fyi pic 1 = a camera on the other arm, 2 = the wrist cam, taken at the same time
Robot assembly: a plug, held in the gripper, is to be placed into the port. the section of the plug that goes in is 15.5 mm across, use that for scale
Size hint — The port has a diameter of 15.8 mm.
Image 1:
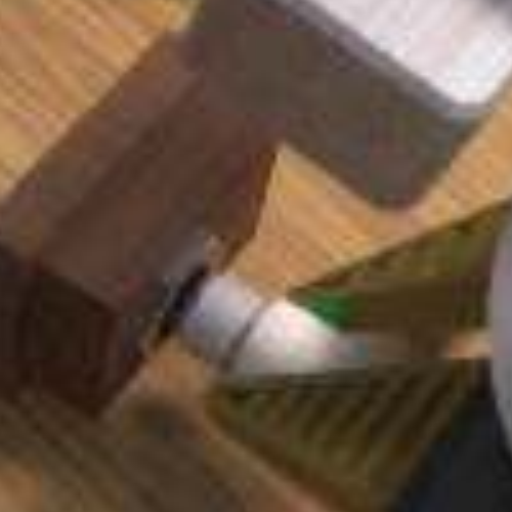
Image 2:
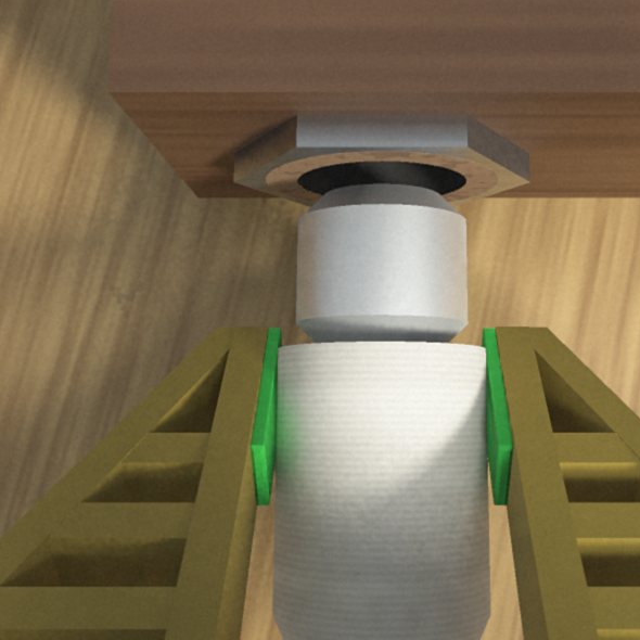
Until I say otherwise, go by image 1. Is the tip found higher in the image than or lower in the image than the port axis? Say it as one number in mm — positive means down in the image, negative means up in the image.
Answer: 0.0
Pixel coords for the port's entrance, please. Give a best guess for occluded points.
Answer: [183, 299]
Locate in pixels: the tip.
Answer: [190, 304]
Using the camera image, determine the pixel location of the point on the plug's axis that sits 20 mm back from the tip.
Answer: [285, 361]
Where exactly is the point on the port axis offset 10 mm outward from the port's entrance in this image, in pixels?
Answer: [230, 328]
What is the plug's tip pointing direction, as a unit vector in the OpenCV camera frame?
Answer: [-0.78, -0.52, 0.36]
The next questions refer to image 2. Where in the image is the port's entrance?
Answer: [382, 182]
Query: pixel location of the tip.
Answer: [382, 197]
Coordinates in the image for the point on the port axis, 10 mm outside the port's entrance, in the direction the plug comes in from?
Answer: [382, 288]
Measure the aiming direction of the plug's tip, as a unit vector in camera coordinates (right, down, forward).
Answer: [0.00, -0.98, 0.20]
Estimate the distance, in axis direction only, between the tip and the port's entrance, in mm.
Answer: 1.5 mm
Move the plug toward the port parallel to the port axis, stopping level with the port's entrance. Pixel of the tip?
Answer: [382, 182]
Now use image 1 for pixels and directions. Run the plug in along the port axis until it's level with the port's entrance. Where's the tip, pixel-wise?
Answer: [183, 299]
